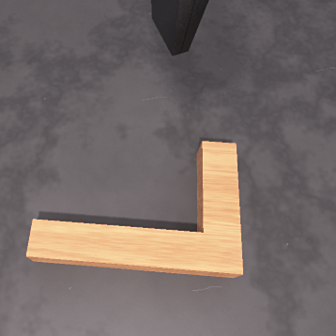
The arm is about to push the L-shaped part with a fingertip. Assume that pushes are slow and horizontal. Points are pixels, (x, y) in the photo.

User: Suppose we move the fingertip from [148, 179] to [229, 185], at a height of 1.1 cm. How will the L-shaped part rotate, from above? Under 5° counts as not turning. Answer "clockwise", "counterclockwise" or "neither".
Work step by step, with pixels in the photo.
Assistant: In the photo, it goes mostly right.
The center of mass is at [162, 228].
The push's line passes above the center of mass.
Pushing right, above the center of mass, turns it clockwise.
Answer: clockwise
